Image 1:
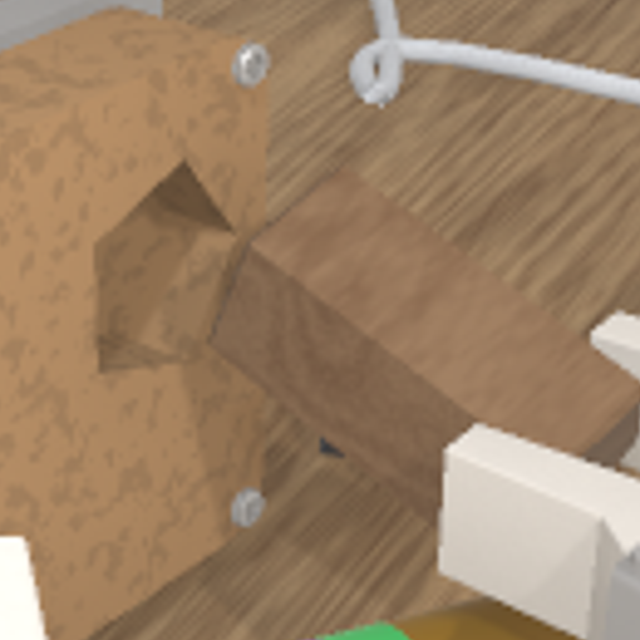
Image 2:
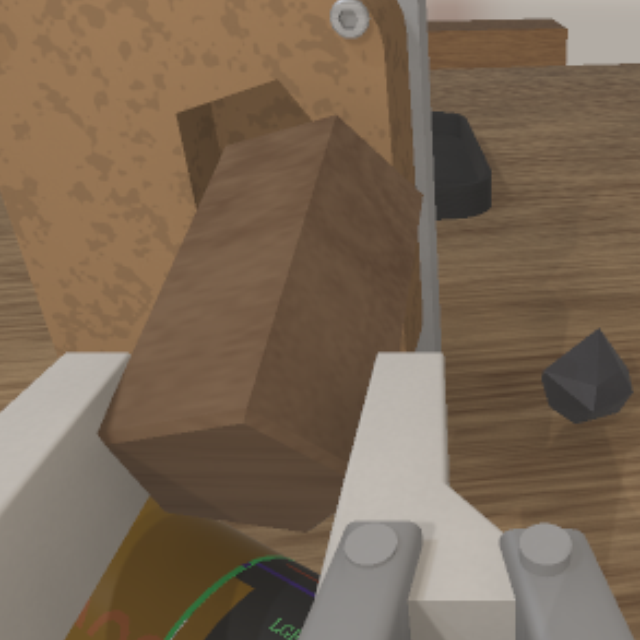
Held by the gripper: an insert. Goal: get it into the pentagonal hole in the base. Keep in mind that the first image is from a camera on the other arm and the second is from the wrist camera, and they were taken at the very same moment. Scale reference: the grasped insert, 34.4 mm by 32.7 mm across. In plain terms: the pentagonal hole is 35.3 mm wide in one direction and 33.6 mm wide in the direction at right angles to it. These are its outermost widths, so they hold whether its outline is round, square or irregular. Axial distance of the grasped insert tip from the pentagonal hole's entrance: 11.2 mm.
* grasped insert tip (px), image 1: (282, 258)
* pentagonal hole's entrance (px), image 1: (161, 275)
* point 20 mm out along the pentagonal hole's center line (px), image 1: (264, 313)
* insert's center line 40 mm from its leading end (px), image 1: (486, 414)
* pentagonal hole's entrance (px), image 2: (261, 169)
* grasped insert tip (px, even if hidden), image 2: (324, 189)
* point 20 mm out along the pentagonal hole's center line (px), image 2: (221, 207)
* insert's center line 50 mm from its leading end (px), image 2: (253, 435)
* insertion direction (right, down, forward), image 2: [0.06, -0.47, 0.88]
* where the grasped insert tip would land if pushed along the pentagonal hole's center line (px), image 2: (340, 169)
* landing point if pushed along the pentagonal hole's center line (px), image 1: (225, 238)
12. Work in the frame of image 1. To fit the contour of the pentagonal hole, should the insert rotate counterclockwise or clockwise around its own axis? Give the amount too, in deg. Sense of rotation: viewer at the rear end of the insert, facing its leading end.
0°
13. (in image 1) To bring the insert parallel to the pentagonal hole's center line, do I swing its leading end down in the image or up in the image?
down
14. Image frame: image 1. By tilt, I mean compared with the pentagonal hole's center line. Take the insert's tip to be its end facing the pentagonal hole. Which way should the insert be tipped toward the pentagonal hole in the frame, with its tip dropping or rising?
dropping
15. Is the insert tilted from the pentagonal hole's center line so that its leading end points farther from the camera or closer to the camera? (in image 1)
closer
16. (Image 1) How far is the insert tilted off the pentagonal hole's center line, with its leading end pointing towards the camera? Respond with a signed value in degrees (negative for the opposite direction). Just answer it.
13
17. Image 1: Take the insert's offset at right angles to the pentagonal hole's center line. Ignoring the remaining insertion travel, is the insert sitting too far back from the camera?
Yes.
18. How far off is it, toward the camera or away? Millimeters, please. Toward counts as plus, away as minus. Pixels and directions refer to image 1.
-13 mm
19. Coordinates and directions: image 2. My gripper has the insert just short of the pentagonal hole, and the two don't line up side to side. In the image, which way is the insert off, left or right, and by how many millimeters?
Right, 16 mm
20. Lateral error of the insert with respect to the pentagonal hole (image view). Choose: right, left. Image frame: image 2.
Right
